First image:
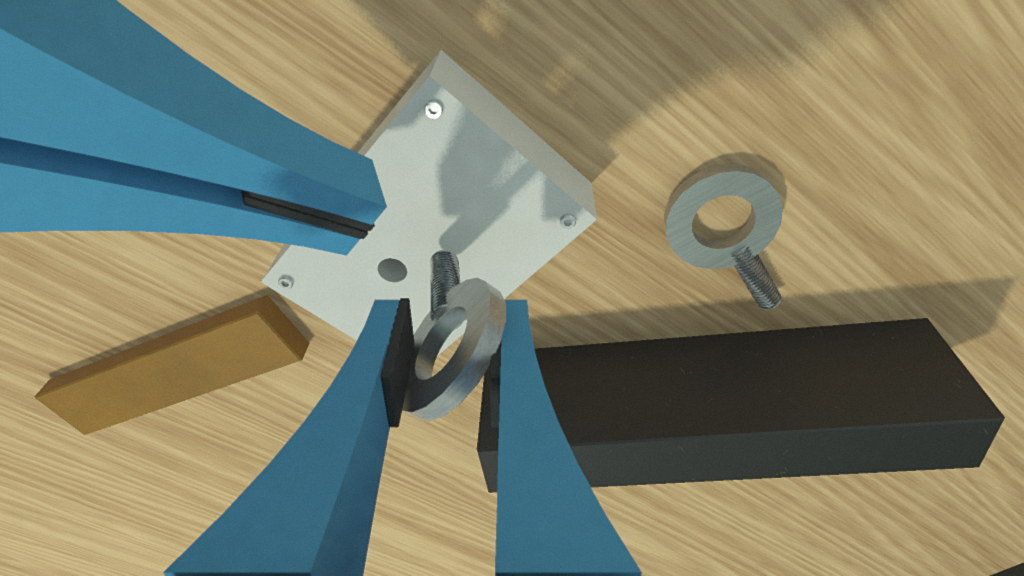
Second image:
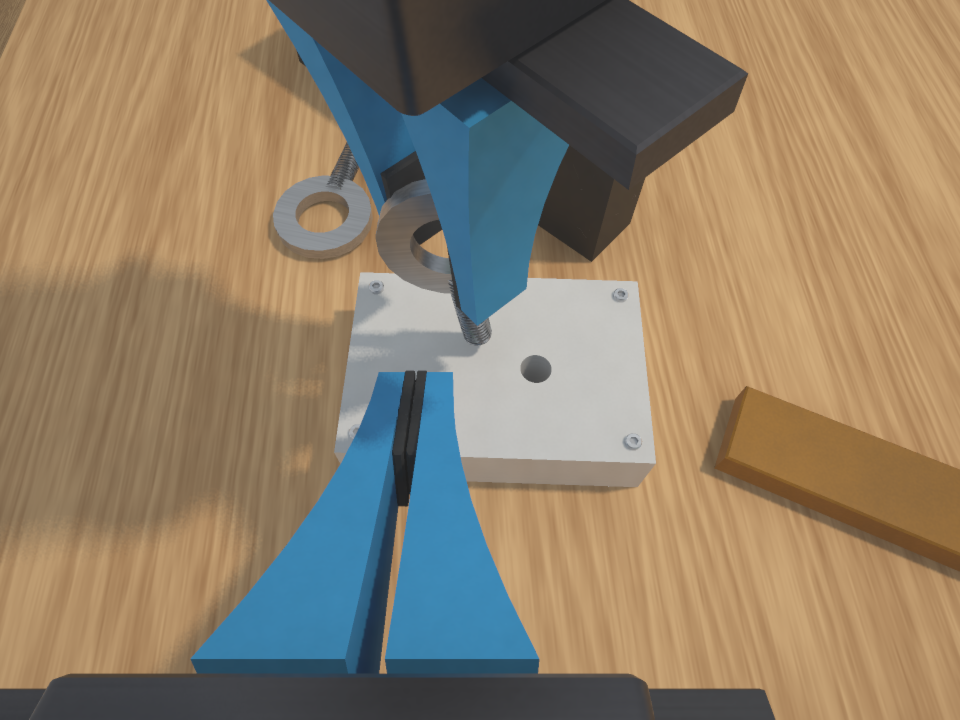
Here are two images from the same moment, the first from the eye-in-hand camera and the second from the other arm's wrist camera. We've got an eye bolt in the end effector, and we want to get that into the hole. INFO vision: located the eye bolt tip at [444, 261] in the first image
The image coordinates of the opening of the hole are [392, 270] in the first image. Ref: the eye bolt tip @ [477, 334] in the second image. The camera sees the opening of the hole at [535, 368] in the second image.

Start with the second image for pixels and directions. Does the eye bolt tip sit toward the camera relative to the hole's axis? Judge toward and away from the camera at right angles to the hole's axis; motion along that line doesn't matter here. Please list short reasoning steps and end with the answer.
The second image: tip at [477, 334], hole at [535, 368]
The first image: tip at [444, 261], hole at [392, 270]
Let g be the gap along the axis, d the offset away from the second image's camera, and s the offset to the right in the second image
s ≈ -16.8 mm
In the second image it looks 6.2 mm out along the axis: 0.47 g + 0.88 d + 0.09 s = 6.2
In the first image it looks 12.6 mm across the axis (right is positive): 0.9 d - 0.43 s = 12.6
Solving: g = 5.2 mm, d = 6.0 mm
Answer: No
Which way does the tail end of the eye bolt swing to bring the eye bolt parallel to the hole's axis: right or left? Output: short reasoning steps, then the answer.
Tip at [477, 334]
10 mm back along its center line: [472, 313]
If it were straight, that would be at [478, 315]
The difference has a component of 6.5 px left
At about 3.84 px/mm, that's 6.5 / 3.84 = 1.7 mm
Its tail end leans asin(1.7 / 10) = 10° that way, so its tip points right
Answer: Right
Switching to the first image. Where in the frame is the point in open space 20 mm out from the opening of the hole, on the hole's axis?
[377, 314]
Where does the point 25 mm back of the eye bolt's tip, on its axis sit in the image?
[447, 313]
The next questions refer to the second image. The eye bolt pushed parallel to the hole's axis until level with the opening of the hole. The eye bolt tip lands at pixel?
[477, 344]
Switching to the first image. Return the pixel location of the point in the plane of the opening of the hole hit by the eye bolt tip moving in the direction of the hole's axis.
[446, 250]
